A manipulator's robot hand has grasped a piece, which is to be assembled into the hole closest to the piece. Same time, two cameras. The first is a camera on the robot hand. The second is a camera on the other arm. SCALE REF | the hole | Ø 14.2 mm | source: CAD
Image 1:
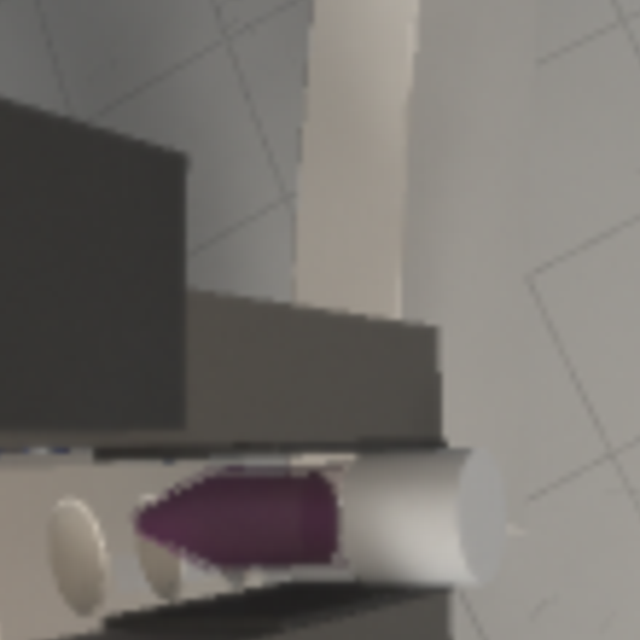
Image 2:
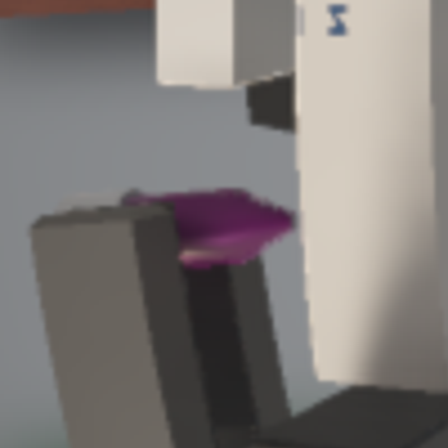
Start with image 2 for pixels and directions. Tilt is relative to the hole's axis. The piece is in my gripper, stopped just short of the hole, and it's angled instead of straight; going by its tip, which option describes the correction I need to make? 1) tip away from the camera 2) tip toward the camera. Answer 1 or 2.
2
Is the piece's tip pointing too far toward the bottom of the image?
No
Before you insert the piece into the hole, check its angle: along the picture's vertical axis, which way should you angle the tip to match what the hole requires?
Down
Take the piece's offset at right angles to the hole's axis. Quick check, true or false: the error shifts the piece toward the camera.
False
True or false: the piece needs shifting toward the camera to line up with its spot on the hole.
True
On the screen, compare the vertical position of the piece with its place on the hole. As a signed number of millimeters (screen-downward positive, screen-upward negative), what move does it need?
-1.6 mm
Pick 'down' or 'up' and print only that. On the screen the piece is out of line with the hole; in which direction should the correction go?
up
